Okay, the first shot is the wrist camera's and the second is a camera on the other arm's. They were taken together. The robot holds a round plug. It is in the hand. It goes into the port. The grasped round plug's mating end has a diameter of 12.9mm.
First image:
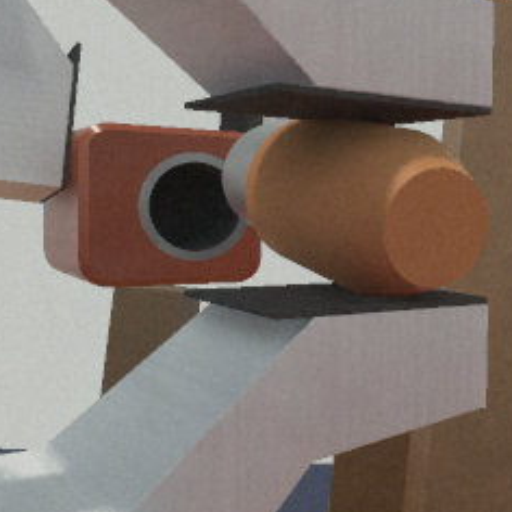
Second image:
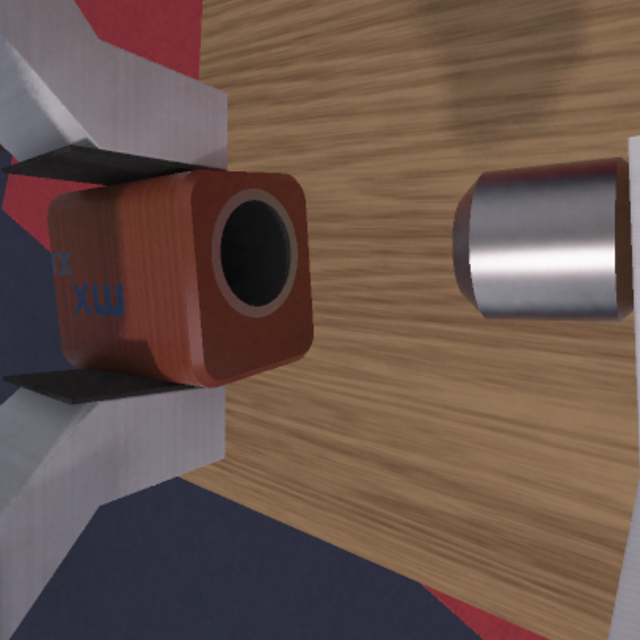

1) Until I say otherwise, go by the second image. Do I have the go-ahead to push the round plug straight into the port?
No. Tilt the round plug's back end 8° to the near side, pivoting on its tip. Shift the round plug 4.2 mm to the far side. Then push it straight in.
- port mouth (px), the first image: (196, 206)
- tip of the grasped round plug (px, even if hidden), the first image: (271, 175)
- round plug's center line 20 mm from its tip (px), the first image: (344, 198)
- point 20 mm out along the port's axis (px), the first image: (244, 208)
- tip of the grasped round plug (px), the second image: (467, 247)
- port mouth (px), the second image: (257, 253)
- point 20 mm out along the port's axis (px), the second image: (400, 247)
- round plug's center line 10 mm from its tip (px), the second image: (591, 241)
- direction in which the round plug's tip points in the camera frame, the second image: [-0.84, 0.00, 0.54]
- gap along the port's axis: 29.0 mm
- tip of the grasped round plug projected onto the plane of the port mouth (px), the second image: (234, 256)
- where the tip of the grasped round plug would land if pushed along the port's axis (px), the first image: (196, 178)
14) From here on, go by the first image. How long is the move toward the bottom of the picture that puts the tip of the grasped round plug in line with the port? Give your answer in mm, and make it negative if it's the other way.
4.2
